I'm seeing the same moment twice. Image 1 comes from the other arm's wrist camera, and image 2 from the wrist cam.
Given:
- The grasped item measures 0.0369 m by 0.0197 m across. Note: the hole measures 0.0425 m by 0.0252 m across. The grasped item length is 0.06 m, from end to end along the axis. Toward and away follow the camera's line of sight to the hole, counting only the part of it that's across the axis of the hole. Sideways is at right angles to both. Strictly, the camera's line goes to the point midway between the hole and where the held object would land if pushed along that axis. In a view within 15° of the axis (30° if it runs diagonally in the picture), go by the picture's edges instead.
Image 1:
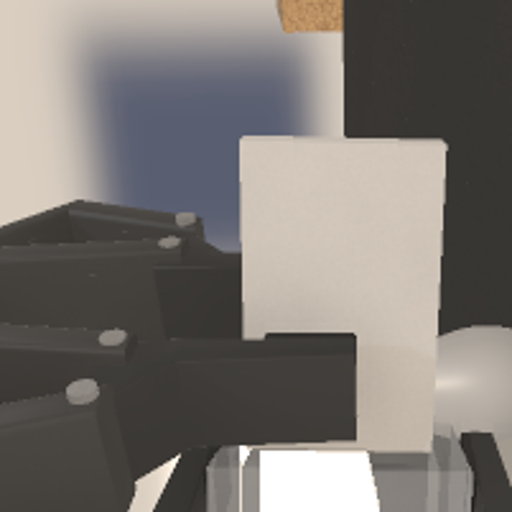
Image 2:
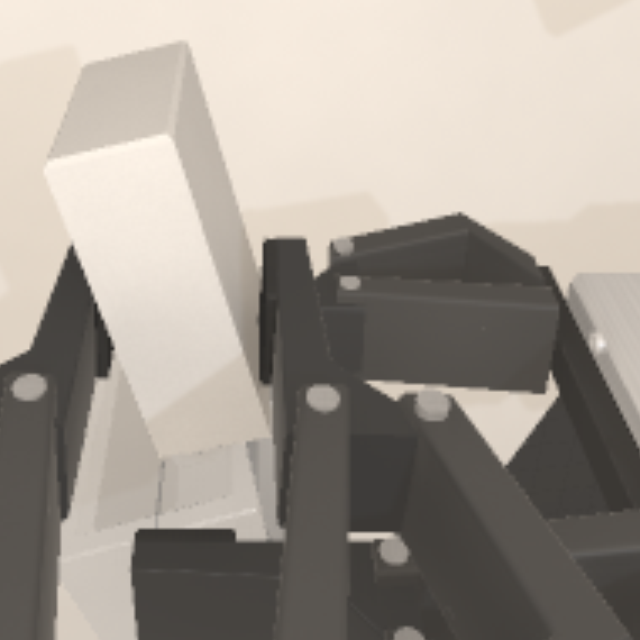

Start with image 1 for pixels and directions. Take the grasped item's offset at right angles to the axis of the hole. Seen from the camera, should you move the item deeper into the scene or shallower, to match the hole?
Deeper
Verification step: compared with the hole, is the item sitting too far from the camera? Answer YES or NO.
NO
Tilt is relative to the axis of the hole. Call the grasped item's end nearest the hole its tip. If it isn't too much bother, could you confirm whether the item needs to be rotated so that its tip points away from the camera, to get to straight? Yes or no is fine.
No
